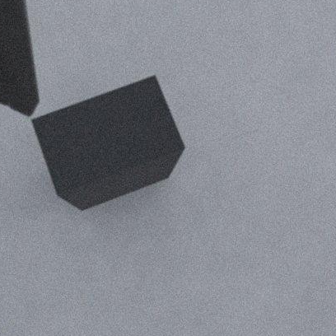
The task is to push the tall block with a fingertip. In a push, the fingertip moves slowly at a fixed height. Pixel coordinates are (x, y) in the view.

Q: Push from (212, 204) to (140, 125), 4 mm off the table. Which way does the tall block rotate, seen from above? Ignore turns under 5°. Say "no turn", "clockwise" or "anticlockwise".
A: anticlockwise
